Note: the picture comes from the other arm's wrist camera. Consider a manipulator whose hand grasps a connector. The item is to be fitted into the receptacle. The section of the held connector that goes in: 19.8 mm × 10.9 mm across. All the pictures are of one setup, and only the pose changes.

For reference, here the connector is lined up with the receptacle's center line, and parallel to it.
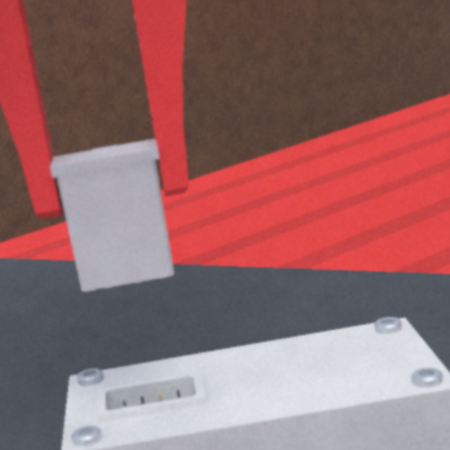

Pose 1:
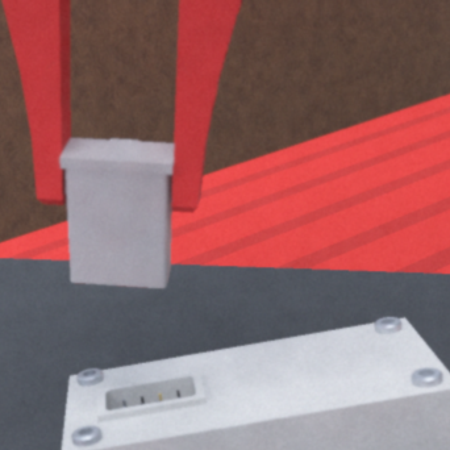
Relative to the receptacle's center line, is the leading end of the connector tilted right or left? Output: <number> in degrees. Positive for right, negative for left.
-10

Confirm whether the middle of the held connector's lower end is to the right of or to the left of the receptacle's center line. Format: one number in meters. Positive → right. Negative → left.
-0.0012

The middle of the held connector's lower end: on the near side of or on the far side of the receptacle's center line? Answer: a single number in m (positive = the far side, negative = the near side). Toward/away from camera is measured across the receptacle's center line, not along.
-0.0048

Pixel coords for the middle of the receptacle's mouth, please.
(150, 393)

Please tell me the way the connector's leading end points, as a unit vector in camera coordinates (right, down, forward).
[-0.02, 0.80, 0.61]

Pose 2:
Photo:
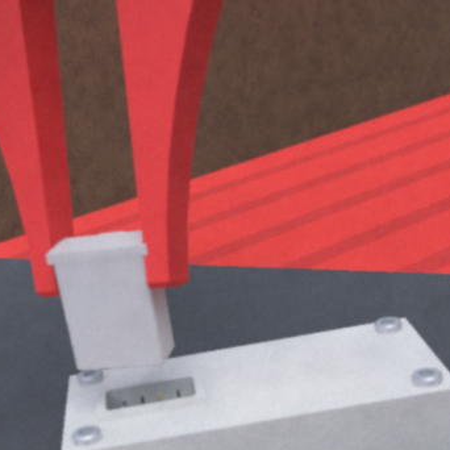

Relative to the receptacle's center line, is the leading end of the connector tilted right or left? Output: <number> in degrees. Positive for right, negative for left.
0

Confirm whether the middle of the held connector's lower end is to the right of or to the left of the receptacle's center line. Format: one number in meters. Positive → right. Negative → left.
-0.0037

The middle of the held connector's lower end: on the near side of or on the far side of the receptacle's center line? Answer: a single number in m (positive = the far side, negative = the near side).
-0.0038

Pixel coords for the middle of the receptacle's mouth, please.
(150, 393)

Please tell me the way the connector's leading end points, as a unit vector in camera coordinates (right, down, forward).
[0.16, 0.87, 0.47]

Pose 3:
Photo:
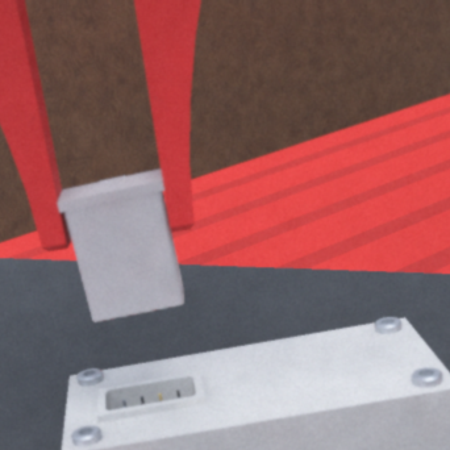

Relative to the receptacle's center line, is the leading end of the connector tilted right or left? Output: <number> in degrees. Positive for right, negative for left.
2

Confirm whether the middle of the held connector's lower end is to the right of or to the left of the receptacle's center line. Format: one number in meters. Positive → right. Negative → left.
0.0012

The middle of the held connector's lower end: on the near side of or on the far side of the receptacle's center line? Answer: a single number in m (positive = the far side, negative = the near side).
-0.0018

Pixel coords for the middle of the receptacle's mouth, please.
(150, 393)

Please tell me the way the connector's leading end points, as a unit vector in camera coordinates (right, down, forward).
[0.20, 0.86, 0.47]

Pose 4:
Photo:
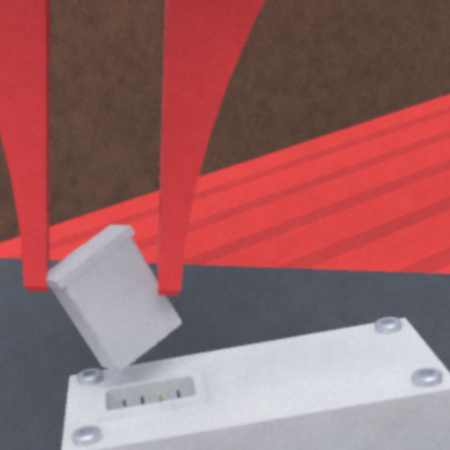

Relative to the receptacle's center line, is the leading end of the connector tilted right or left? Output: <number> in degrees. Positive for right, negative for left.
20

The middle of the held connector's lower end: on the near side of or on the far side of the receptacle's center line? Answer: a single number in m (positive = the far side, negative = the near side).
0.0143

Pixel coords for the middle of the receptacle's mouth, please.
(150, 393)

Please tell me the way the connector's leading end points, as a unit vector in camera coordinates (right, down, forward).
[0.49, 0.74, 0.46]

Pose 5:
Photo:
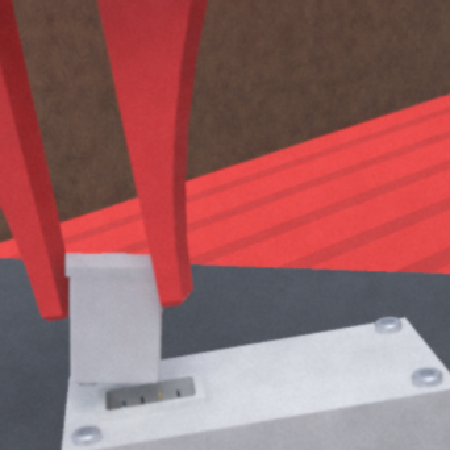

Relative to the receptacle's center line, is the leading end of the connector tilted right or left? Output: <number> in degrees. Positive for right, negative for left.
-12

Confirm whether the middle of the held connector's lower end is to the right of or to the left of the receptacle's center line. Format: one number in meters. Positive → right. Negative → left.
-0.0070

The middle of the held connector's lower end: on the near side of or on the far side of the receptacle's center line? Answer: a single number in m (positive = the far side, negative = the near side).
0.0024

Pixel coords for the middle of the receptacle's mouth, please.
(150, 393)

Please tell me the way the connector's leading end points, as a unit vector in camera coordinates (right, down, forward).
[-0.04, 0.89, 0.45]
